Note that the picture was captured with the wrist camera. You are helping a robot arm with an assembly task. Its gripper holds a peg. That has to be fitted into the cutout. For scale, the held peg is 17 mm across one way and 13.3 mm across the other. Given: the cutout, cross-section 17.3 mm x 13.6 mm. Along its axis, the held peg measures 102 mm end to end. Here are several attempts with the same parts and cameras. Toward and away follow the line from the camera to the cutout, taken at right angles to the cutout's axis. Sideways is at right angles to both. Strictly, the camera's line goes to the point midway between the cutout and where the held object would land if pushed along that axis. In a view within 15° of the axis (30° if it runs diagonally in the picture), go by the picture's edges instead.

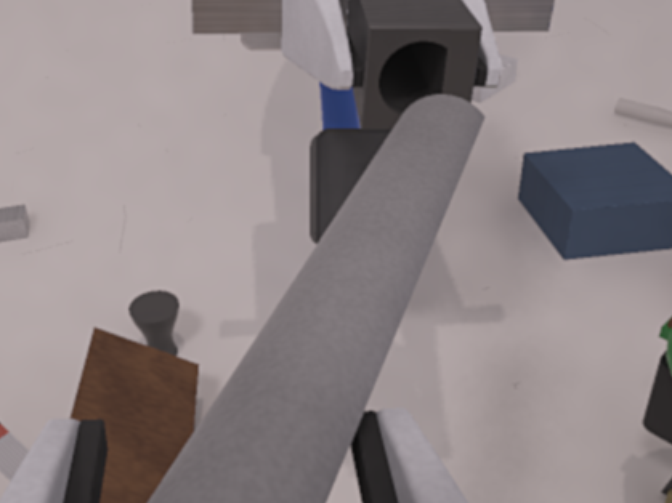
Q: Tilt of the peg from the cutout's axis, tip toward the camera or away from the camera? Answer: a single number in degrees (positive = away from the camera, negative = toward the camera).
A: 10
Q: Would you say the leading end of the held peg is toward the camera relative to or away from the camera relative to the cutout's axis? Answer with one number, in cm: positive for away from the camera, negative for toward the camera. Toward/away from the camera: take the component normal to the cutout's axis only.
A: 0.00
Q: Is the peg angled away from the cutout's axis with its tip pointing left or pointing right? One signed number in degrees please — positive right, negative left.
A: 19
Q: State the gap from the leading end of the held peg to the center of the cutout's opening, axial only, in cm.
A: 2.84 cm

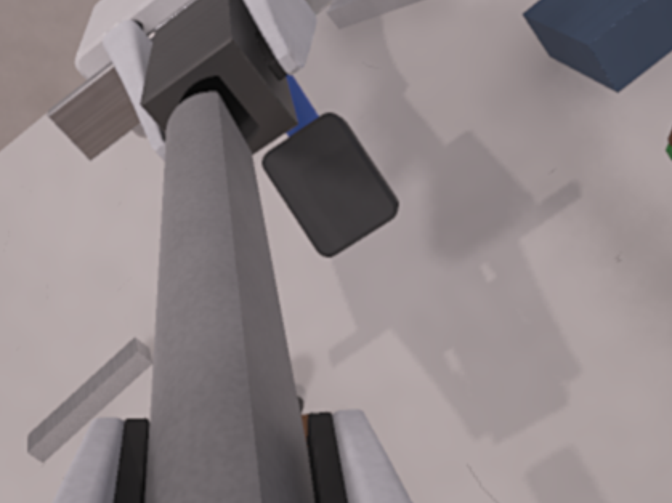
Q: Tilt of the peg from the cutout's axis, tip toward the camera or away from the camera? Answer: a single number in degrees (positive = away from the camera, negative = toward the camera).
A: 1
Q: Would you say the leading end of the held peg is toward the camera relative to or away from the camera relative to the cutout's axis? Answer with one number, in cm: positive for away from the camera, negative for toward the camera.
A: -0.22
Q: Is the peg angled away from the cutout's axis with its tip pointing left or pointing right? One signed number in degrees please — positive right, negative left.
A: -2
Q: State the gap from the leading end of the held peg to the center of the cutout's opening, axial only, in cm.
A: 1.35 cm
